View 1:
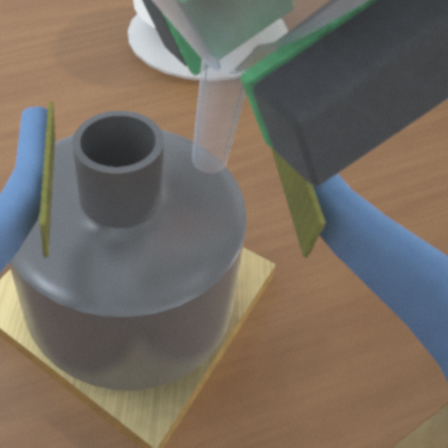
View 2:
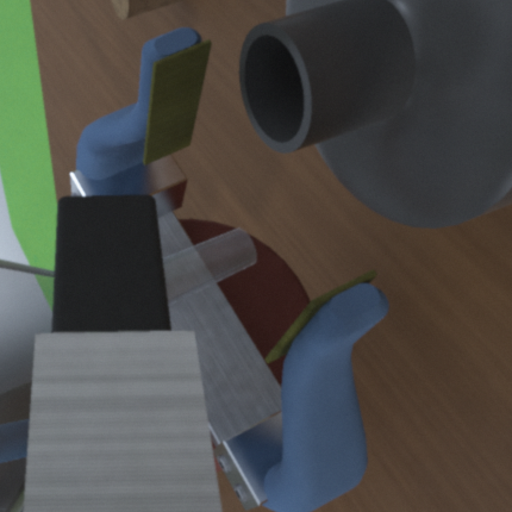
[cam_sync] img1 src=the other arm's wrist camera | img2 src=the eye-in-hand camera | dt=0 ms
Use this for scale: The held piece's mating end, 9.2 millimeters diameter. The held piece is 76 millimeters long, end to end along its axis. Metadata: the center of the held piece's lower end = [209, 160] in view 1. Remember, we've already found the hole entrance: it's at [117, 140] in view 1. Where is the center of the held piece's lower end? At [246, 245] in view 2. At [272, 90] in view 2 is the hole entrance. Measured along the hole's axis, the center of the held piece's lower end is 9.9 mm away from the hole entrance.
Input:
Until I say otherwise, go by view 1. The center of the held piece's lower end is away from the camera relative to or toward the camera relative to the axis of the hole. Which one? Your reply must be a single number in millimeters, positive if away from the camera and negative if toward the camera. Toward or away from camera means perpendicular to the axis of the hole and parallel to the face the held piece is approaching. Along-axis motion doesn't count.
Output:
-16.3
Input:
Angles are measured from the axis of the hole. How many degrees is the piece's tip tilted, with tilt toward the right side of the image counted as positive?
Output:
-3°
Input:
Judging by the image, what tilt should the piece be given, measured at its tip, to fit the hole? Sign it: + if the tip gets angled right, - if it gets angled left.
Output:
3°
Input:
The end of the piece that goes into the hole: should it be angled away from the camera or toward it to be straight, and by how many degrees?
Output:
Toward the camera, 4°
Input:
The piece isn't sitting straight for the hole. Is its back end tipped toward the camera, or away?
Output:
Toward
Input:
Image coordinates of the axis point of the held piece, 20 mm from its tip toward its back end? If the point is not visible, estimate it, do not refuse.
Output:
[222, 89]
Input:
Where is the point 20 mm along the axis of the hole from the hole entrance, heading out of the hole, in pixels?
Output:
[114, 75]
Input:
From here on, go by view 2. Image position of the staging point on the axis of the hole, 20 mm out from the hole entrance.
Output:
[170, 121]
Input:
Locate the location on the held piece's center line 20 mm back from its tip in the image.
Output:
[151, 288]
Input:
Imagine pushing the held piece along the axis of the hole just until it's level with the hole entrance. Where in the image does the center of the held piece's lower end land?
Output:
[291, 229]
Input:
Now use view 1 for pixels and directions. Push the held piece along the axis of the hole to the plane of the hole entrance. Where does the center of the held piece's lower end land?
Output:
[206, 191]
